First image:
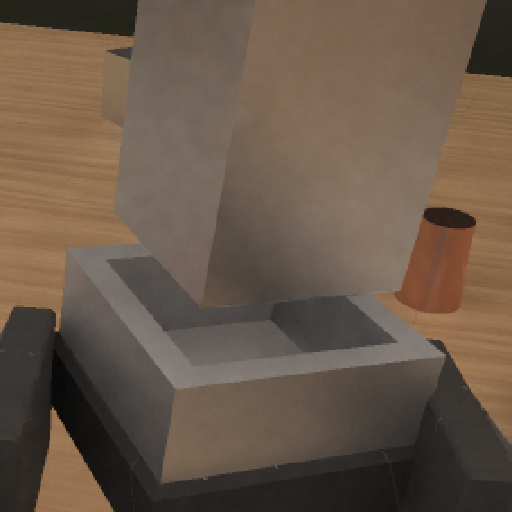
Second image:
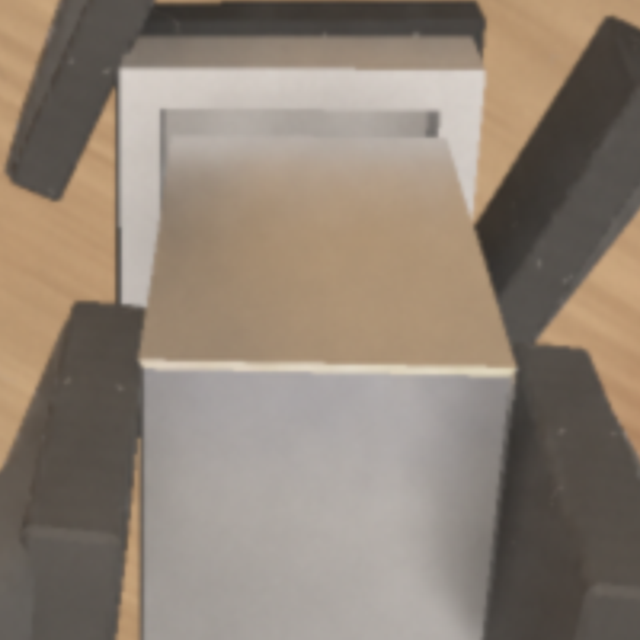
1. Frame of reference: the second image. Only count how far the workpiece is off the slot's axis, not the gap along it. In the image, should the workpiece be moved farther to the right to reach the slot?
No

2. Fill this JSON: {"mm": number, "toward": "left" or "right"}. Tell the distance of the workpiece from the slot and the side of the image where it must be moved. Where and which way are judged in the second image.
{"mm": 0.7, "toward": "left"}

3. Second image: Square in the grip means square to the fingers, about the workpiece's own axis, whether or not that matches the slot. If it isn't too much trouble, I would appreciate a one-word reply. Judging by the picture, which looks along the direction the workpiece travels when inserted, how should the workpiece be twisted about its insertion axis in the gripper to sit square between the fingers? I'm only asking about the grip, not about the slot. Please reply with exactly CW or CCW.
CW
